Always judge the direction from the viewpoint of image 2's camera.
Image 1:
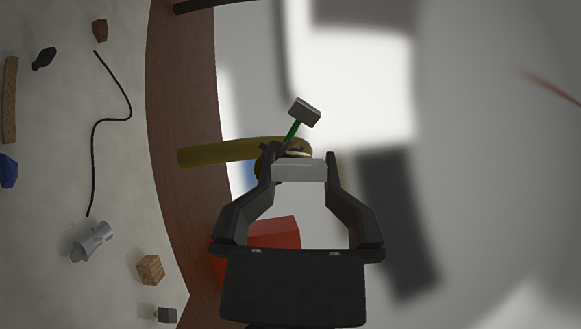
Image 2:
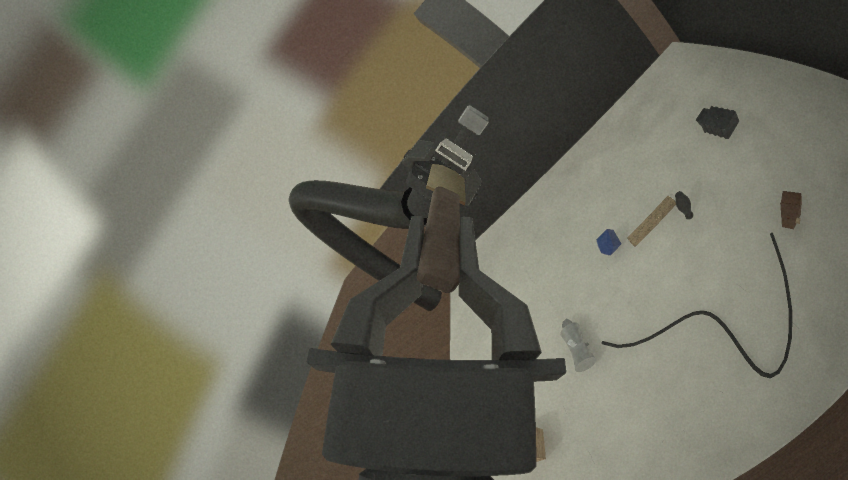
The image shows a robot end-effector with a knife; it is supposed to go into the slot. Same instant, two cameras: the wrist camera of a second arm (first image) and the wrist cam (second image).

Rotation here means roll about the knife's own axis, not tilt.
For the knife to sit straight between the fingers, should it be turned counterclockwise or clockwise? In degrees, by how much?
Counterclockwise, 25°
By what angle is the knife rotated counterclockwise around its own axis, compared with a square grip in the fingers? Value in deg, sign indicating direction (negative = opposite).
-25
